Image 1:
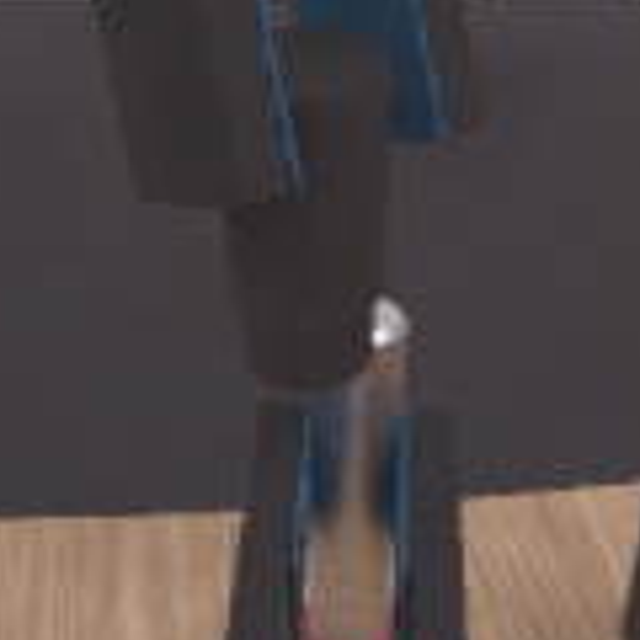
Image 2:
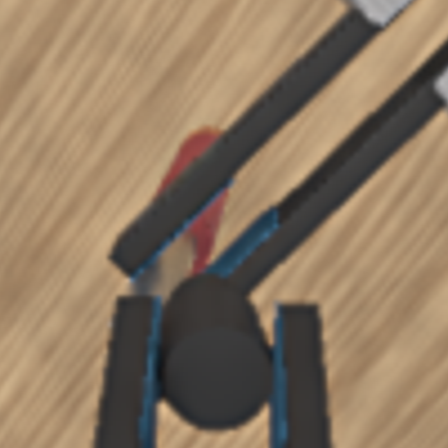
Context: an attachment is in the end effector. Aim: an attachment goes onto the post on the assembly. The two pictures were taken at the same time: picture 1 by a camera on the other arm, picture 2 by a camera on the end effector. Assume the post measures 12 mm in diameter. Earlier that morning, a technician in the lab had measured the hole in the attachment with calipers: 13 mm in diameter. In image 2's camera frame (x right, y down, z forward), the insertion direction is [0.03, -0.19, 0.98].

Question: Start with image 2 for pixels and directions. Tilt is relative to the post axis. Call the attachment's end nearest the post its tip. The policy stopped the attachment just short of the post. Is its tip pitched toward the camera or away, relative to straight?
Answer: Its tip is pitched away from the camera.
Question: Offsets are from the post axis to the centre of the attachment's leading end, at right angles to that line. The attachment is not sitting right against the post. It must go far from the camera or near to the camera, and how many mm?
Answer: Far from the camera, by 7.9 mm.
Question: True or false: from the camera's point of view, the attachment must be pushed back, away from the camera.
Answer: True
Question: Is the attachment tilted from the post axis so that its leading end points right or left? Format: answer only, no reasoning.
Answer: Left
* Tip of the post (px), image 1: (362, 313)
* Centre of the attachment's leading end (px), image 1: (307, 349)
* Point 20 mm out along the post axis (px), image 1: (370, 169)
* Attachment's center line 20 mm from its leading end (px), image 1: (304, 209)
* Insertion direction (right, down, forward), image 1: [-0.07, 0.93, 0.37]
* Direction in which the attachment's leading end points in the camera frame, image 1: [-0.04, 0.86, 0.51]
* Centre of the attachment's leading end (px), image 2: (206, 313)
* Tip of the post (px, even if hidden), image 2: (139, 329)
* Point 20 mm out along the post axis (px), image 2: (123, 370)
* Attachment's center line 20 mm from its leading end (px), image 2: (212, 345)
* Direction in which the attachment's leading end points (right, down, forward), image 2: [-0.11, -0.11, 0.99]
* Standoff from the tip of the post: 1.3 mm
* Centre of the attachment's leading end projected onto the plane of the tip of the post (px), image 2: (207, 311)
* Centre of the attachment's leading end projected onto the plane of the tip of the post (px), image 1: (307, 359)
